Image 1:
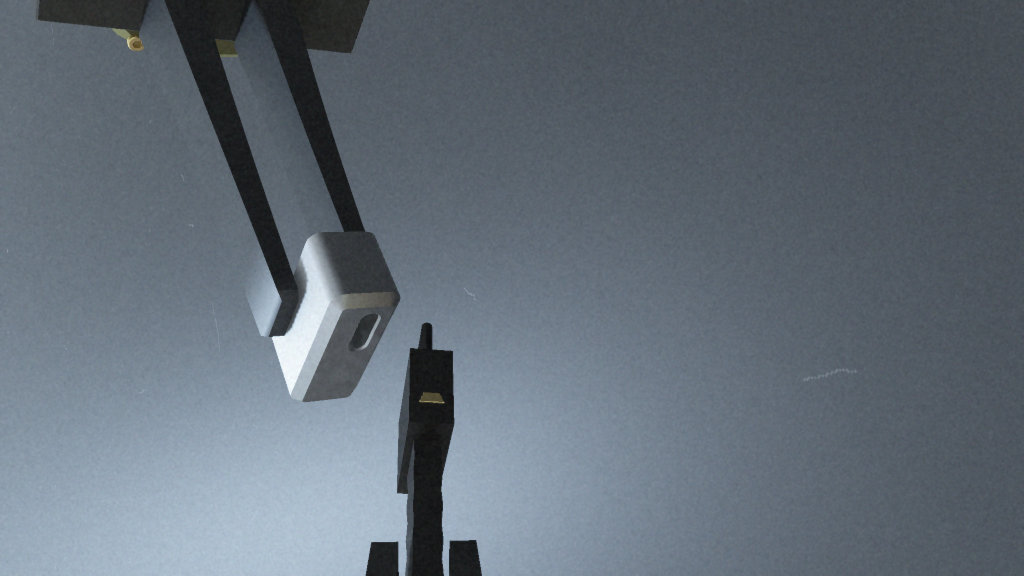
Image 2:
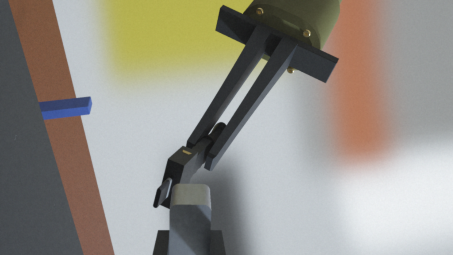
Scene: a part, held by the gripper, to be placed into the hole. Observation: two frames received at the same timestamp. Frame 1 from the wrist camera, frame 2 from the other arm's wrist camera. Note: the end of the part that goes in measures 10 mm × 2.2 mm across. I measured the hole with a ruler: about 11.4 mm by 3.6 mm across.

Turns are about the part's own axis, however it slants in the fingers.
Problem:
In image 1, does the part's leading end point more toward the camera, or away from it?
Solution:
Away

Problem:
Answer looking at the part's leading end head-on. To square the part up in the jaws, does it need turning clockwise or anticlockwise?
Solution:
Clockwise

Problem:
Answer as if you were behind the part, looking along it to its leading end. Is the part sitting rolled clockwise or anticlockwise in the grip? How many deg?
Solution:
Clockwise, 6°
